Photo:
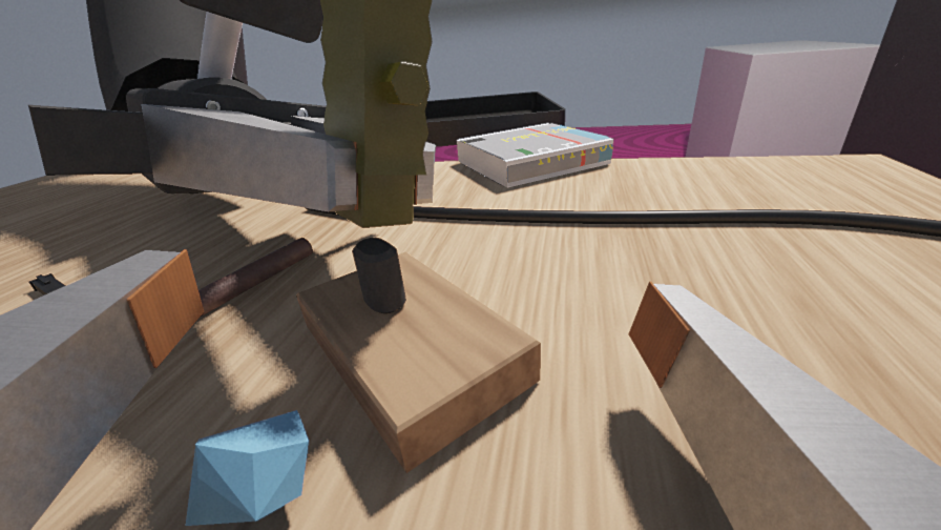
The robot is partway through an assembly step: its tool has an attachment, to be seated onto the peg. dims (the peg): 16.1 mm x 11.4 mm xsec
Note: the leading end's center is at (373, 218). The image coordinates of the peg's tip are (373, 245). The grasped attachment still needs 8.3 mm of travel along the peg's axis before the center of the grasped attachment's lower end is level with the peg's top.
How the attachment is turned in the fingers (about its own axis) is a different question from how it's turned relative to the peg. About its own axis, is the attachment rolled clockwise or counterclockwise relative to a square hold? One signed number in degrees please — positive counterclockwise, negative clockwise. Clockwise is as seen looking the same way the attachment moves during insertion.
-7.0
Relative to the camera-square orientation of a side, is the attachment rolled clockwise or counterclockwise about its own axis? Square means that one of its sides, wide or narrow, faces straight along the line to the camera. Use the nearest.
Counterclockwise
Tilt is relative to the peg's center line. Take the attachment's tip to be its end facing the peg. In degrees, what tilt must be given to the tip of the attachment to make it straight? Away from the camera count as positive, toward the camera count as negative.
+7.9°
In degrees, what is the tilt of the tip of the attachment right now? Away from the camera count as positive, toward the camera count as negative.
-7.9°
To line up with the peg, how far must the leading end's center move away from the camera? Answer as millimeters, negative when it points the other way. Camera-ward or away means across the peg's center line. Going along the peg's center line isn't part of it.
-0.4
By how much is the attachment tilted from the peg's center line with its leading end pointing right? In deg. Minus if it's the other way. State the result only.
-11.6
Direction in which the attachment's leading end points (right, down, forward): [-0.08, 0.94, 0.32]
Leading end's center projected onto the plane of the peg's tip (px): (378, 244)
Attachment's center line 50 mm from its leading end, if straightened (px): (330, 15)
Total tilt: 14.0°
